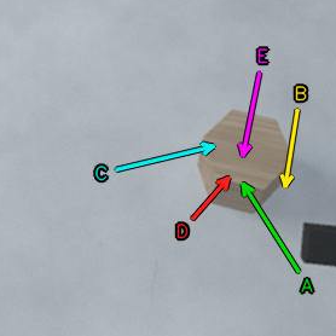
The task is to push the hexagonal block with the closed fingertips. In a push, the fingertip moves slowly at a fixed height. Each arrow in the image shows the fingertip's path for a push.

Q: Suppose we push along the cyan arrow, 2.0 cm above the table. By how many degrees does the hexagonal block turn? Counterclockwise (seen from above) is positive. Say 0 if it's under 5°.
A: -18
